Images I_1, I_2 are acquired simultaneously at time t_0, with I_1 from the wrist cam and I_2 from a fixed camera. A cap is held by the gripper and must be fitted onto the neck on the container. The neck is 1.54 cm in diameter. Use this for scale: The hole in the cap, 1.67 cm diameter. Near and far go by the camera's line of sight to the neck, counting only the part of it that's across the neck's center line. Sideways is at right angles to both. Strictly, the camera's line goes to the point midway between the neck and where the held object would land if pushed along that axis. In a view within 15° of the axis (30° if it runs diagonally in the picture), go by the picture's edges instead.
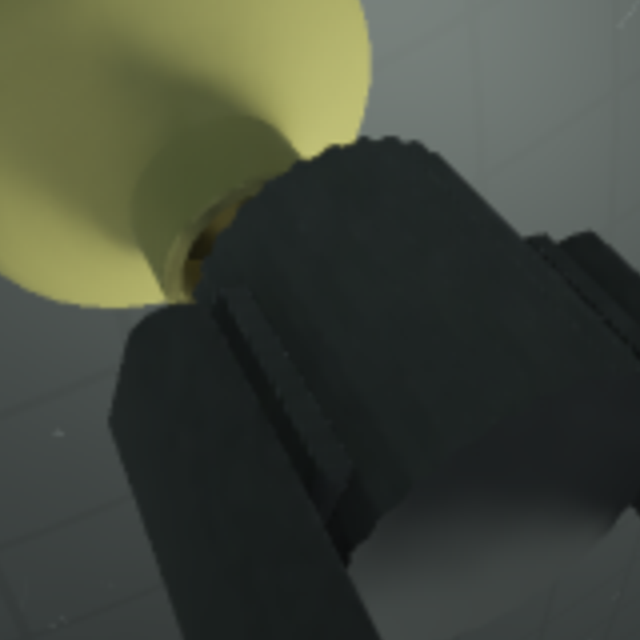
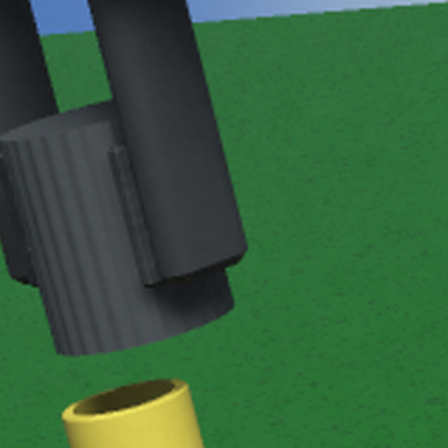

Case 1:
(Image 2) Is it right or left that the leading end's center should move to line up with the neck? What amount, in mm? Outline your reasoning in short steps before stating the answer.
Leading end at (145, 327), neck at (124, 398)
Gap along the axis ≈ 7.5 mm
Pushed straight on, it lands at (161, 388)
Its miss has a component of 38.3 px right
Scale that way ≈ 8.45 px/mm
Offset = 38.3 / 8.45 = 4.5 mm
So: 4.5 mm left
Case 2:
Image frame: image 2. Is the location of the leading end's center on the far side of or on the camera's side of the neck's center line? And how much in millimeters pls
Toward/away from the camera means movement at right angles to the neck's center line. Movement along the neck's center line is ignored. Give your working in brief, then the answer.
Image 2: leading end at (145, 327), neck at (124, 398)
Image 1: leading end at (333, 269), neck at (256, 259)
Let g be the gap along the axis, d the offset away from image 2's camera, and s the offset to the right in image 2
s ≈ 4.5 mm
In image 2 it looks 7.4 mm out along the axis: 0.98 g + 0.2 d = 7.4
In image 1 it looks 3.9 mm out along the axis: 0.7 g - 0.67 d - 0.25 s = 3.9
Solving: g = 7.5 mm, d = 0.3 mm
So: 0.3 mm to the far side
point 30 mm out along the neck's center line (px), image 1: (432, 541)
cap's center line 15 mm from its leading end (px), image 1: (428, 405)
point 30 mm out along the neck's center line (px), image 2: (59, 153)
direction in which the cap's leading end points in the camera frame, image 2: [0.25, 0.94, 0.25]
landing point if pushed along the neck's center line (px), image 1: (293, 213)
